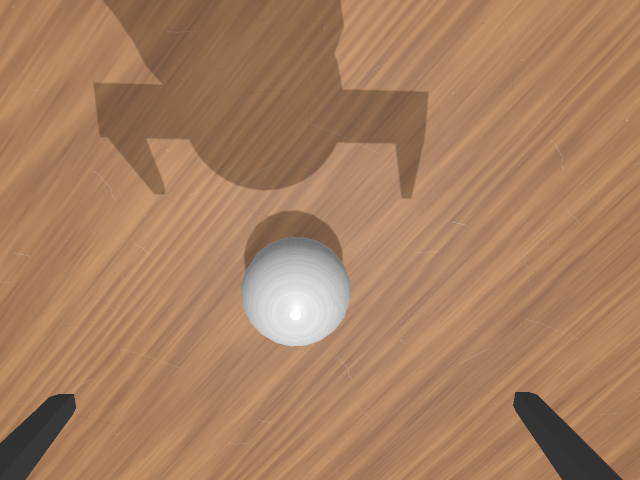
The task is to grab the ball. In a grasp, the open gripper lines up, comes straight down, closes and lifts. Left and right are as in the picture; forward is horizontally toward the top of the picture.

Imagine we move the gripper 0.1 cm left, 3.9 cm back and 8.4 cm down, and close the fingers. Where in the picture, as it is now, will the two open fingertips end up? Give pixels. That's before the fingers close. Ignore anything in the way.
[182, 355] and [416, 355]

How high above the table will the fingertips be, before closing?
2.9 cm

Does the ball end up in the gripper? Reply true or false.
false

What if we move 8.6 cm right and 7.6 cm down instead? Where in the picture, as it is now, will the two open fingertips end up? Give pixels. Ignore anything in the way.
[380, 277] and [628, 279]

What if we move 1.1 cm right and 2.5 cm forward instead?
[109, 305] and [575, 307]

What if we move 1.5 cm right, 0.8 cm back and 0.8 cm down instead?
[155, 405] and [552, 403]

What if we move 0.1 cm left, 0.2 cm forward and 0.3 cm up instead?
[62, 402] and [515, 399]

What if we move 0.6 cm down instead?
[87, 385] and [502, 383]
